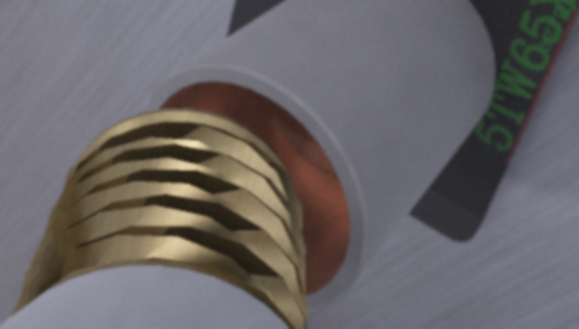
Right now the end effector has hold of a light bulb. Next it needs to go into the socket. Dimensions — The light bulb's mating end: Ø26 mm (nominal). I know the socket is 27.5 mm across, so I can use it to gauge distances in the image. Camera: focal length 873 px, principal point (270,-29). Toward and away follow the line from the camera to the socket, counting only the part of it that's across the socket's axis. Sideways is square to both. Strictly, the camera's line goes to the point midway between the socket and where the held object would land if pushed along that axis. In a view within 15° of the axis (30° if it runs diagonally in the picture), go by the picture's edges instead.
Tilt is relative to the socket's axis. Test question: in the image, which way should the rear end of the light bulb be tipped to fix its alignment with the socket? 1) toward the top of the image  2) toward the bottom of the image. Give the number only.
1

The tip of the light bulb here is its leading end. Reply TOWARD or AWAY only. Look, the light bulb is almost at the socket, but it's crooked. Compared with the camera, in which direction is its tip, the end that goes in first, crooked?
AWAY

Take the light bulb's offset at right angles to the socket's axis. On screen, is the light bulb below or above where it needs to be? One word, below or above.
above
